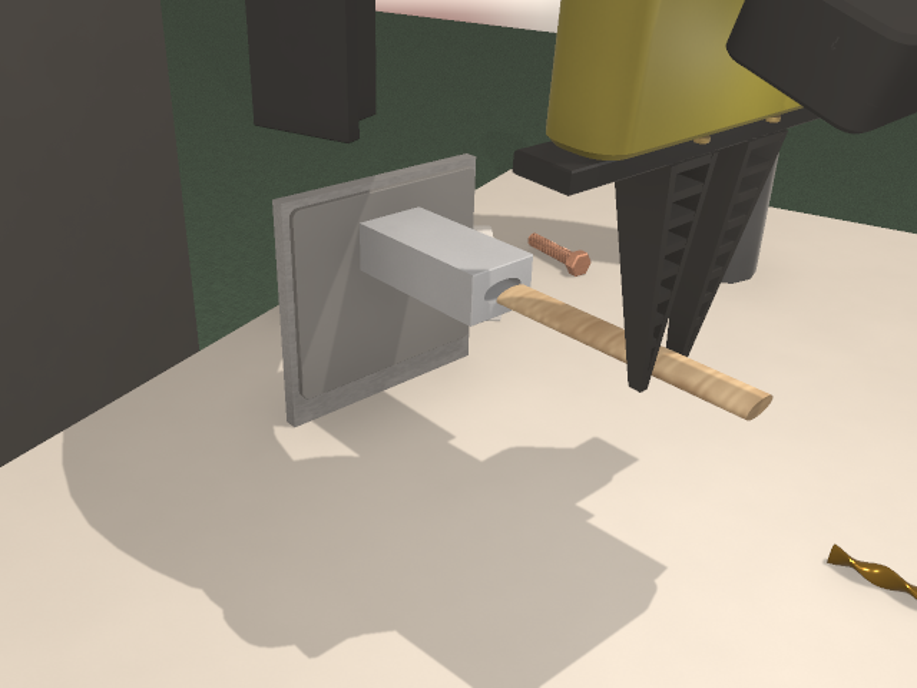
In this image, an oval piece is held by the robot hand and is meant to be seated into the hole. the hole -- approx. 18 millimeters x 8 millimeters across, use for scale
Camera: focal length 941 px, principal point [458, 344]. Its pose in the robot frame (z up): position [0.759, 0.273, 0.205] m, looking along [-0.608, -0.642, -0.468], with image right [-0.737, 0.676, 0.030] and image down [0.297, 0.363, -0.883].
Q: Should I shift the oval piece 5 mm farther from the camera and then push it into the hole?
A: No. That move goes the wrong way. Tilt the oval piece's tail end 4° closer to the camera, pivoting on its tip. Shift the oval piece 5 mm closer to the camera. Then push it straight in.
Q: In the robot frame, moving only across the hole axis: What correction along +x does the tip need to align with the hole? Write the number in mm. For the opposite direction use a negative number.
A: 4
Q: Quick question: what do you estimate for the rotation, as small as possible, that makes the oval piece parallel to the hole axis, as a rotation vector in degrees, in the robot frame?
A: [2, 0, -3]
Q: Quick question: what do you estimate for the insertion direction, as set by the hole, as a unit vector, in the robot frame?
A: [0.00, -1.00, 0.00]
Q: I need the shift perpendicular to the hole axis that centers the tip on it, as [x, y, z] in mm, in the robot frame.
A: [3.8, 0.0, 2.4]
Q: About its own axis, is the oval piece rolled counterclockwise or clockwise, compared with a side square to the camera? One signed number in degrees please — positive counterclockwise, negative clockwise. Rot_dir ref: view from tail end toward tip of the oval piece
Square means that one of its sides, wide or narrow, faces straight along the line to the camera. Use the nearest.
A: 32
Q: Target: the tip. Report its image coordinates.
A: [511, 294]
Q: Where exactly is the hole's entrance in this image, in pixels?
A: [503, 290]
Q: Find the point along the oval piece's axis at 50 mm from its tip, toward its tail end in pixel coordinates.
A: [629, 348]
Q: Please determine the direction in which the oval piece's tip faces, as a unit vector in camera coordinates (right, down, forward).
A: [-0.71, -0.37, 0.59]
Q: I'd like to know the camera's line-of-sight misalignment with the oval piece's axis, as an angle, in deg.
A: 55°
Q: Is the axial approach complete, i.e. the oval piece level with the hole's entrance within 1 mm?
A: yes
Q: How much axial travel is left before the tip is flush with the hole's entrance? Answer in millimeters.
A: 1 mm
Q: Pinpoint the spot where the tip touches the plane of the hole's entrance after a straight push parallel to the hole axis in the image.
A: [510, 293]
